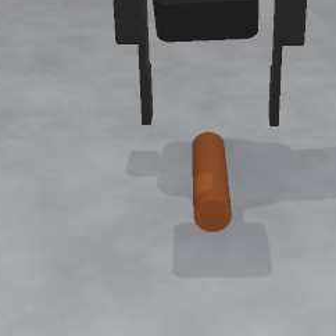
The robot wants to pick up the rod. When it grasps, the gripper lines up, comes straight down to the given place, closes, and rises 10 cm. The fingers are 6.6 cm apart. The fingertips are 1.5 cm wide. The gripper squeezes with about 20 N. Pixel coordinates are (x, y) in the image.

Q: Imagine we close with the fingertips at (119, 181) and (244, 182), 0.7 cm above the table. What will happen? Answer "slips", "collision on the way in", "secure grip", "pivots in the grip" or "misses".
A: secure grip
